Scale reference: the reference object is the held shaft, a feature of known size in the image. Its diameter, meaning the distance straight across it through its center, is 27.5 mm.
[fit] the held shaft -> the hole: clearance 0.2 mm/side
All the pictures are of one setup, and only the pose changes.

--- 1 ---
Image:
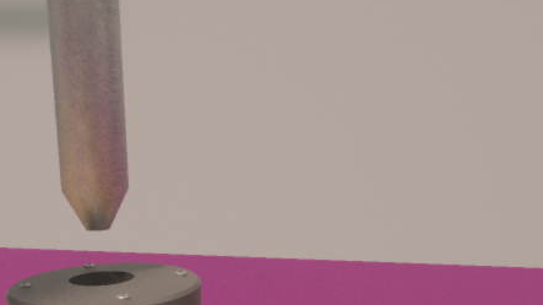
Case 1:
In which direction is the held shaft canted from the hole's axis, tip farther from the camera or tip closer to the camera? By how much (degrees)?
0 degrees

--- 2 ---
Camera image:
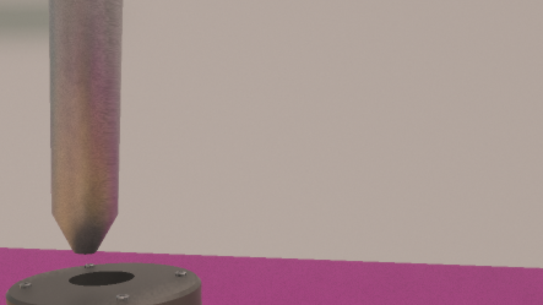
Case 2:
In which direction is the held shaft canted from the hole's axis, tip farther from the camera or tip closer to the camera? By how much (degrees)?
5 degrees farther

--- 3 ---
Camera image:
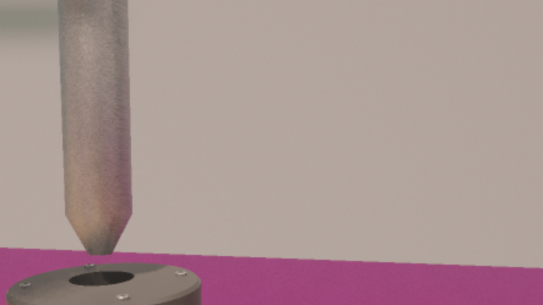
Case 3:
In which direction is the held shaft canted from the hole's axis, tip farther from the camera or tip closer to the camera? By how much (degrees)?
5 degrees closer

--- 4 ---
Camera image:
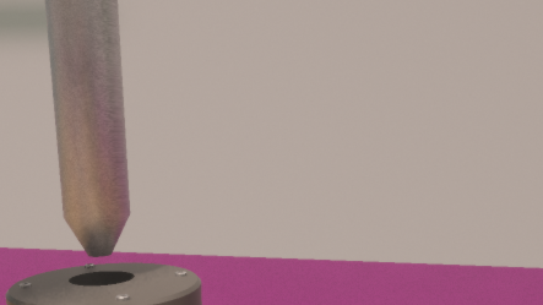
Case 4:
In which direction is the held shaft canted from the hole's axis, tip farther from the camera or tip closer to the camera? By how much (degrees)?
0 degrees

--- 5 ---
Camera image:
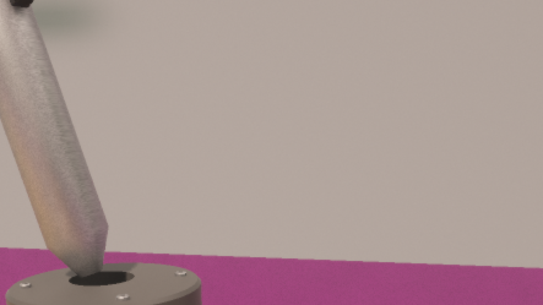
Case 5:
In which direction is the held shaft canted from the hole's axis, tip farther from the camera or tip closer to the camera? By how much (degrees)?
9 degrees closer

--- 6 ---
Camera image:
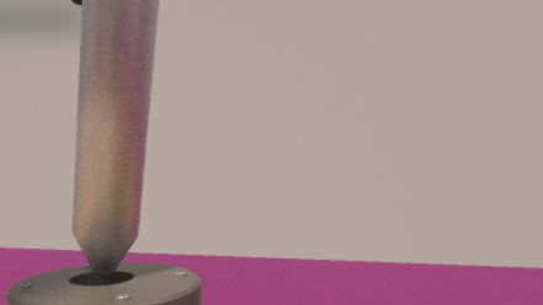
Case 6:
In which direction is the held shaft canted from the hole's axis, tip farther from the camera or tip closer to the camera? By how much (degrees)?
9 degrees farther

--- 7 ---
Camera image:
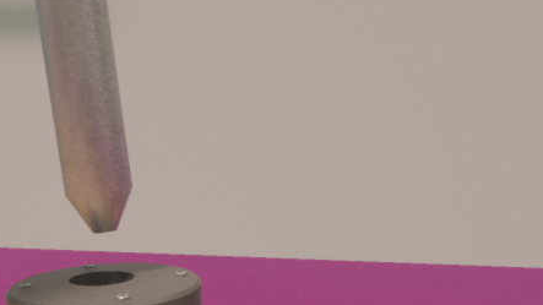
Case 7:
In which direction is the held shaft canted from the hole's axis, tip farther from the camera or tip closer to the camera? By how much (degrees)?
4 degrees closer

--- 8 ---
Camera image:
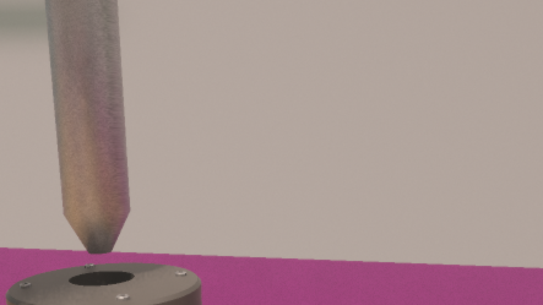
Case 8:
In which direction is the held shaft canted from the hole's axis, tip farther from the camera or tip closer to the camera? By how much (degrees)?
0 degrees
